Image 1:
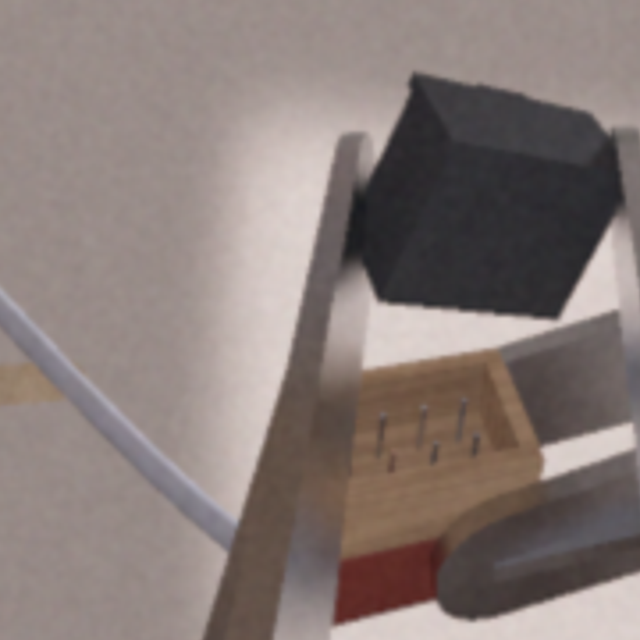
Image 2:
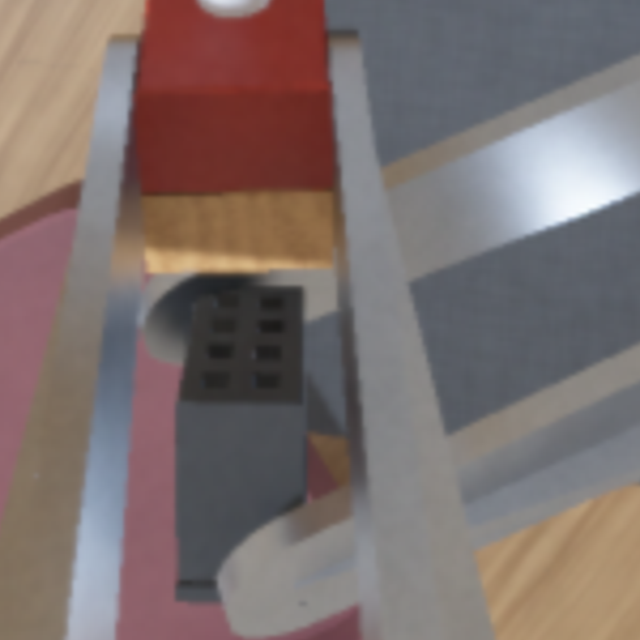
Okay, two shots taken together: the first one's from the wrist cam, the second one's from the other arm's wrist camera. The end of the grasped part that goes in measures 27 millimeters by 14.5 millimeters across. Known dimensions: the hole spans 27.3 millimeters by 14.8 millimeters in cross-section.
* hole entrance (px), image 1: x=410, y=420
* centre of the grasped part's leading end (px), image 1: x=452, y=274
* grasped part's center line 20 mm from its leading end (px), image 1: x=517, y=147
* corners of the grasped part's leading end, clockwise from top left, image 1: x=346, y=226, x=515, y=249, x=557, y=323, x=376, y=305
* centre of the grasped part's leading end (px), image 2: x=245, y=338
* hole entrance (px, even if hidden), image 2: x=241, y=165
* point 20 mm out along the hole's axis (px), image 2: x=246, y=290
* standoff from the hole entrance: 25 mm
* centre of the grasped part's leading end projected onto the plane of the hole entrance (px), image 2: x=239, y=183
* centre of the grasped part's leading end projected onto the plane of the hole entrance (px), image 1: x=431, y=415
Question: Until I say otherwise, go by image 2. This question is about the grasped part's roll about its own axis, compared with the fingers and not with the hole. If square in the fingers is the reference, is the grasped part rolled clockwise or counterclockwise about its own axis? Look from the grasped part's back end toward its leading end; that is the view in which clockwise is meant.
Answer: counterclockwise
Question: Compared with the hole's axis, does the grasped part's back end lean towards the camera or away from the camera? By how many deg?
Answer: towards, 19°
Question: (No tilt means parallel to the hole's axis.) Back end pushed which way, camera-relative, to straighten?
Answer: Away from the camera.
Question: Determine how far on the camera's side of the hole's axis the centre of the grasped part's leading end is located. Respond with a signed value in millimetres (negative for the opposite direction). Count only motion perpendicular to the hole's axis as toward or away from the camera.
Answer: 3
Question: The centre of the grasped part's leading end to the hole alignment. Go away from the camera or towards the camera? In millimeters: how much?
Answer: away, 3 mm
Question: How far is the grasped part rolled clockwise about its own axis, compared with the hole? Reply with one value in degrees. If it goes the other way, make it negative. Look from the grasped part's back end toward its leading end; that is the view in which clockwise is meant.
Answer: -3
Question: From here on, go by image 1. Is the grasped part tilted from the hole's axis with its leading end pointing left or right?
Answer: left
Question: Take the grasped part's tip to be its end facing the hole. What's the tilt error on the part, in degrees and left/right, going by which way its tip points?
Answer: 17° left
